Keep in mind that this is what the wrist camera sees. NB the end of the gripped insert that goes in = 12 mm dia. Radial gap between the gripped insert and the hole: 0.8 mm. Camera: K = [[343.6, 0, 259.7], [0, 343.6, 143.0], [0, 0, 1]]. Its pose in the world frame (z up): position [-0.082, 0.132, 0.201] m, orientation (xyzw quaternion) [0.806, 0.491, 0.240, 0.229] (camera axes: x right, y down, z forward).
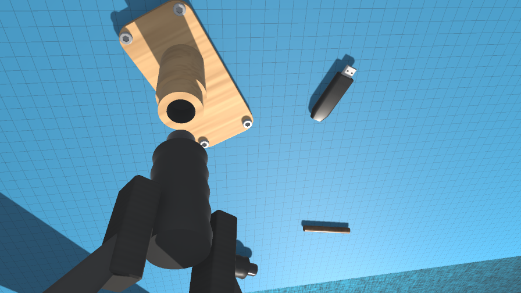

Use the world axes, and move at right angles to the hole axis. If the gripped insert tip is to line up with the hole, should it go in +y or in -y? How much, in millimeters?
1 mm -y
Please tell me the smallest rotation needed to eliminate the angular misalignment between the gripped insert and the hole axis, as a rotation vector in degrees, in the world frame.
[0, 0, 0]
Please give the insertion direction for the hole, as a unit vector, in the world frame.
[0.00, 0.00, -1.00]
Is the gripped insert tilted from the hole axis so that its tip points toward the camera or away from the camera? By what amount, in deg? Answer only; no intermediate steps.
0°
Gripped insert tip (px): x=181, y=140
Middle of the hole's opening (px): x=181, y=111
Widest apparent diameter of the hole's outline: 29 px
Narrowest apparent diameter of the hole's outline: 24 px
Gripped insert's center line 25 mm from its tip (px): x=179, y=180
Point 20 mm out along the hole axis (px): x=180, y=136
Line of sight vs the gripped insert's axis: 37°
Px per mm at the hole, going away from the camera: 1.8
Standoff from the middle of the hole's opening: 24 mm
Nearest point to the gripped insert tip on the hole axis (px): x=180, y=141
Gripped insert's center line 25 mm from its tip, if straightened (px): x=179, y=180
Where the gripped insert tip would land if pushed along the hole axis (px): x=182, y=110
